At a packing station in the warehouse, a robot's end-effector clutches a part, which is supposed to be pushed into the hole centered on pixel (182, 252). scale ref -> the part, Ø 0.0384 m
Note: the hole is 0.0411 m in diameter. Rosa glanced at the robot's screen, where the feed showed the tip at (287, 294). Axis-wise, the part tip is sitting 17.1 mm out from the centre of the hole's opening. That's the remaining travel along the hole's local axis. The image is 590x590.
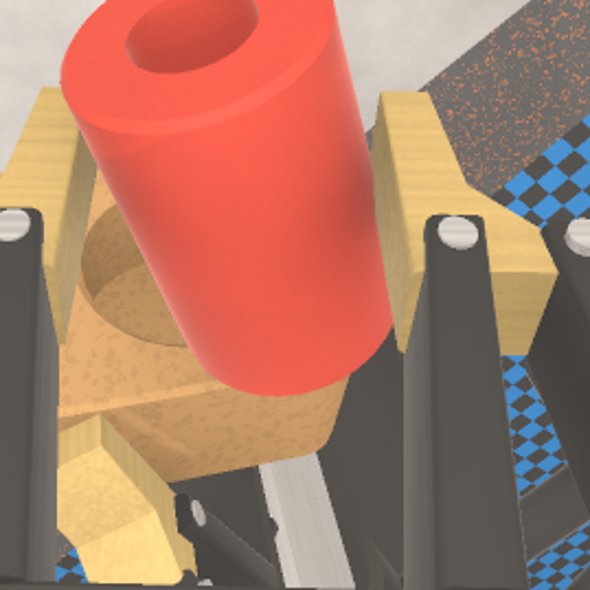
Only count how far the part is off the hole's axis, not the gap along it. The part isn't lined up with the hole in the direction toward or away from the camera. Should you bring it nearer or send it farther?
Farther

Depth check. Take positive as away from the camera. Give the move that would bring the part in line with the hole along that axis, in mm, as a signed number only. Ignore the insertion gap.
+19.7

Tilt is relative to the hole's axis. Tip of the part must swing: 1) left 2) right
1

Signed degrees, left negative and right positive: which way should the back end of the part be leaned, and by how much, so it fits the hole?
+20°

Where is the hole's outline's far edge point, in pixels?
(197, 181)

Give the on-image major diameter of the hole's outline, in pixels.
201 px

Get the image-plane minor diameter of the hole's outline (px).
157 px

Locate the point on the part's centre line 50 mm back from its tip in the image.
(209, 77)

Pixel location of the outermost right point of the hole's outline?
(281, 268)

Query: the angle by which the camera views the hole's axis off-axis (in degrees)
40°

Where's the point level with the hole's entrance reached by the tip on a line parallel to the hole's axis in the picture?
(275, 352)

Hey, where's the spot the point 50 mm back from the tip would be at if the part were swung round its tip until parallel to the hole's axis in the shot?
(337, 69)

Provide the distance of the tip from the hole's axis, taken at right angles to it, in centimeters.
2.86 cm
